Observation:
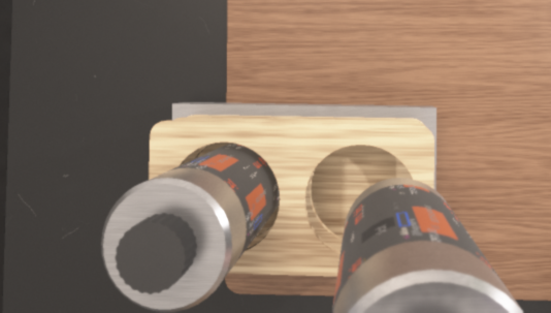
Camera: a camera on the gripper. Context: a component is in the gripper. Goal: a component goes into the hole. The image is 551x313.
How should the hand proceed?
Shift the component 19.5 mm left and 6.5 mm towards the camera. Then slide it straight in.
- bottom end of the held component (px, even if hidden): (400, 233)
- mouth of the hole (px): (360, 201)
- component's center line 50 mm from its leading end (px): (410, 275)
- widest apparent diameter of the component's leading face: 105 px
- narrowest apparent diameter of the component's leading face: 103 px
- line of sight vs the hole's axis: 14.5°
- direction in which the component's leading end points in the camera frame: [0.01, 0.04, 1.00]
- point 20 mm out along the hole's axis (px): (359, 211)
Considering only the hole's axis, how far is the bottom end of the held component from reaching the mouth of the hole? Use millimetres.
Can't tell exactly from nearly end-on: probably 21 to 50 mm. A look from the side would help.
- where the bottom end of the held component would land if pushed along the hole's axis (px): (396, 212)
